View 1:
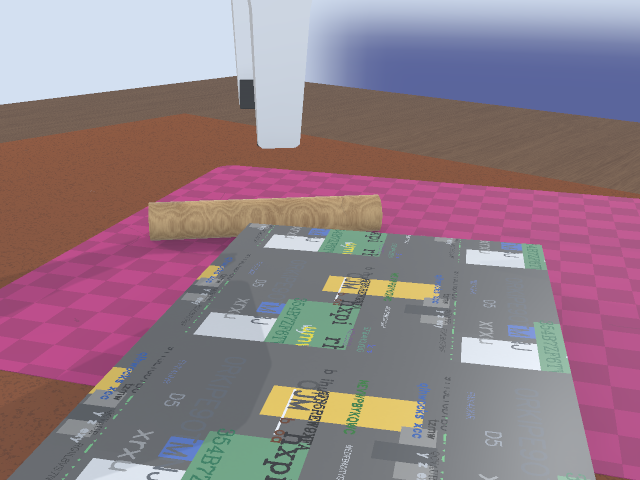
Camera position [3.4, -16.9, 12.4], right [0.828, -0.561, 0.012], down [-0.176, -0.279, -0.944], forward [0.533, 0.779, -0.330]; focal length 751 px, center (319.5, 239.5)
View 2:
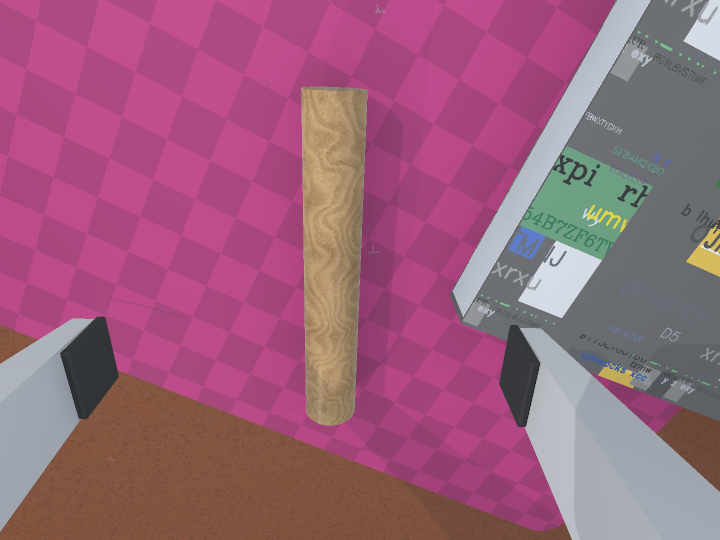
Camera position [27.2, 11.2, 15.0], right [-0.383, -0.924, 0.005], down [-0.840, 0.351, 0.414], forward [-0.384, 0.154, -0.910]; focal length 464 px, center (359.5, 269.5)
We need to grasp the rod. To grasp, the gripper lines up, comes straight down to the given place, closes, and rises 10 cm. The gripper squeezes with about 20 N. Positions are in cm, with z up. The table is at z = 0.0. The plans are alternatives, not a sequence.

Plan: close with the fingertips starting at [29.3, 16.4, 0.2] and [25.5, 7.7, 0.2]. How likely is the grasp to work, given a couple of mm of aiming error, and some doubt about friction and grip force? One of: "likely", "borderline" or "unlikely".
borderline

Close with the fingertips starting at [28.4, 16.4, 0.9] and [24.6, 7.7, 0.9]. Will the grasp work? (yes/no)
yes

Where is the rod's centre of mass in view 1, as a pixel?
[266, 217]

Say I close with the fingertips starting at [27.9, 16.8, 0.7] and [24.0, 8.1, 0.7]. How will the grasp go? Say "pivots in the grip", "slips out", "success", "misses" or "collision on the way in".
success

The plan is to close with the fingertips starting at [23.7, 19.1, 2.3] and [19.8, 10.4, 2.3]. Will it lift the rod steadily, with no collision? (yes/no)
no
